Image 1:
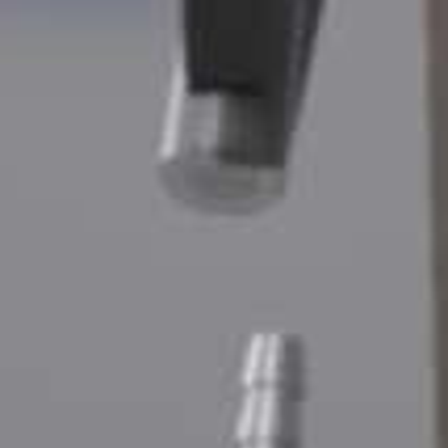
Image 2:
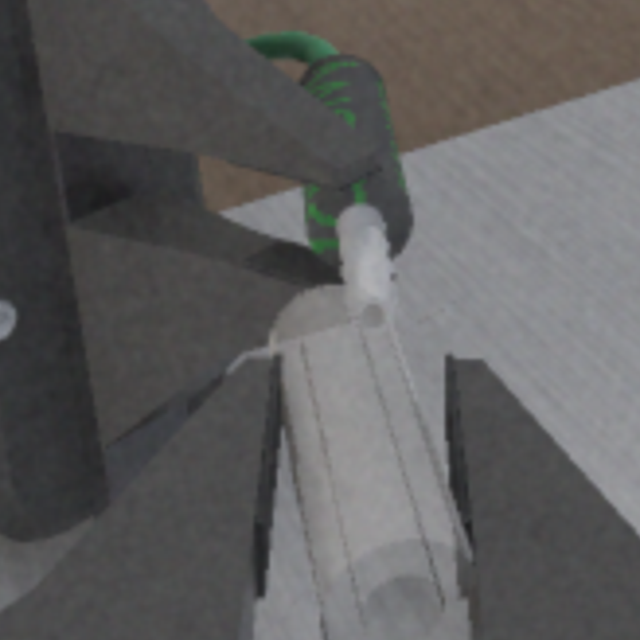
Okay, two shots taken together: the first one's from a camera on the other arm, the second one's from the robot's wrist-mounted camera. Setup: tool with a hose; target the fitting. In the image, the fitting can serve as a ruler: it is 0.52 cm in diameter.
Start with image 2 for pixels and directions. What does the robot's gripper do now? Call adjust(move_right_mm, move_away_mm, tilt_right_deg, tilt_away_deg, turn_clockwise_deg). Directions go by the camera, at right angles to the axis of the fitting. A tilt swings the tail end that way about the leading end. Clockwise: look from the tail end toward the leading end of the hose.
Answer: adjust(4.1, 5.9, -6, 0, 0)

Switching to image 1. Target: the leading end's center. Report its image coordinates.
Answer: (221, 183)

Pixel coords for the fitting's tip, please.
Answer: (279, 342)

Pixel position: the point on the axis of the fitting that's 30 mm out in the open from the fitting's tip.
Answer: (307, 30)

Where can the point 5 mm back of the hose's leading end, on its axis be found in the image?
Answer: (228, 134)

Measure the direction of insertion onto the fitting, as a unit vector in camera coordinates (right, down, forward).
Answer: [-0.10, 0.81, -0.58]

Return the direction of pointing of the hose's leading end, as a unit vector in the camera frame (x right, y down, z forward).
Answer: [-0.10, 0.75, -0.66]

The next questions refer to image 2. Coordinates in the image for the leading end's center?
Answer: (331, 339)

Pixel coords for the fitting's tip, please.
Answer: (373, 316)

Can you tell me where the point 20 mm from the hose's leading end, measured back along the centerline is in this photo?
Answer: (372, 494)

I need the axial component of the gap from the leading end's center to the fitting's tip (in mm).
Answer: 11.7

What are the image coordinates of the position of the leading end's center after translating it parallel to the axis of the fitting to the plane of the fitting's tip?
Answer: (324, 267)

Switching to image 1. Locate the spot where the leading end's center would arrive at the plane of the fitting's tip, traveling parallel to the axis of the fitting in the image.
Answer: (205, 317)
